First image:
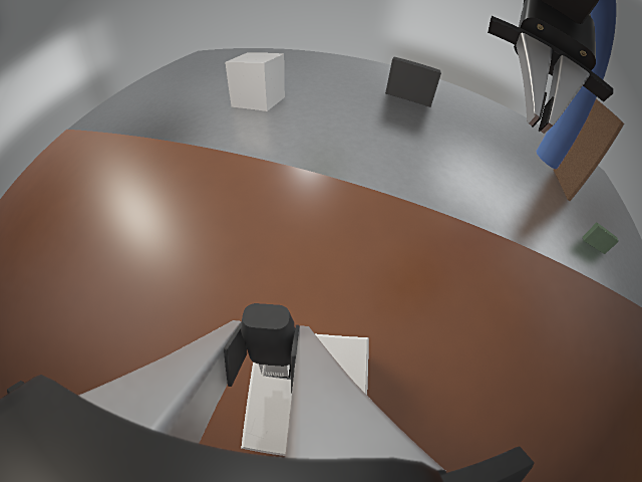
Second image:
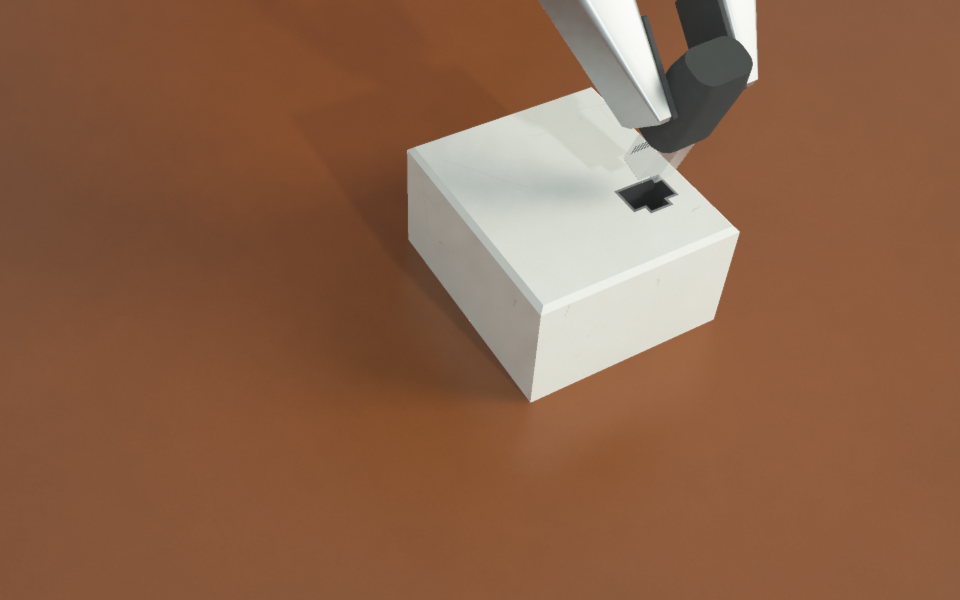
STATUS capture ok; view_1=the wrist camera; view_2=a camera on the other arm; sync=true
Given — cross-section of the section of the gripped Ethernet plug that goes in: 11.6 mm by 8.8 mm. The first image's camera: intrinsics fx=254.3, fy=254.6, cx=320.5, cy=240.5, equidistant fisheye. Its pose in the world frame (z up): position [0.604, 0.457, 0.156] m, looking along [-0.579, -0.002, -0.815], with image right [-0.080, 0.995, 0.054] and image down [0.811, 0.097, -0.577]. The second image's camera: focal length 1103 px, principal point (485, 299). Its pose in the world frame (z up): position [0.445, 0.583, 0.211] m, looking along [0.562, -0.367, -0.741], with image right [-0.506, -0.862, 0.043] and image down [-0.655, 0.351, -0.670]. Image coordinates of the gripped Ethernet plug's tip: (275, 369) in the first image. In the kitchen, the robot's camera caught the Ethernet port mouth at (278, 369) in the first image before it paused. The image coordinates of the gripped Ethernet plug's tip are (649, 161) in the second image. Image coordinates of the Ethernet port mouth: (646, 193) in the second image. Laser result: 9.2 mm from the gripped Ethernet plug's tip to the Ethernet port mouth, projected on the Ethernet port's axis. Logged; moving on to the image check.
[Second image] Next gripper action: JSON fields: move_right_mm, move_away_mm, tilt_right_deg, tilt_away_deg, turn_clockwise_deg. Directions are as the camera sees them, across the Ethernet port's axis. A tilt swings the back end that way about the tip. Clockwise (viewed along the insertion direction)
{"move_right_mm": 0.8, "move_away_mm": -0.7, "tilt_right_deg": -15, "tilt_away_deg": 14, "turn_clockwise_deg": 3}
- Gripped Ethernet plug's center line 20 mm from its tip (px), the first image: (271, 346)
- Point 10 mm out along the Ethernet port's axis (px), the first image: (275, 367)
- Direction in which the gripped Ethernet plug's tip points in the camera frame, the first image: [-0.05, 0.82, 0.57]
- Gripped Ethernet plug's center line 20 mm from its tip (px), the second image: (682, 113)
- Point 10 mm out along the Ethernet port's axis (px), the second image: (652, 161)
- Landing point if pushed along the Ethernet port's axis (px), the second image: (643, 190)
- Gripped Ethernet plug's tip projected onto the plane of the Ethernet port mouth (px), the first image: (278, 371)

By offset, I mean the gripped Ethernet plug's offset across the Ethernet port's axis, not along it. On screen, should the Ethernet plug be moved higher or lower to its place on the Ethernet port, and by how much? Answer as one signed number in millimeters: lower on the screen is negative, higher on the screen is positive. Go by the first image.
+1 mm

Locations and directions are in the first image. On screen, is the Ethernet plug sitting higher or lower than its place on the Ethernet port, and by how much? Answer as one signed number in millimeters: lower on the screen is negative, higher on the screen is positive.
-1 mm
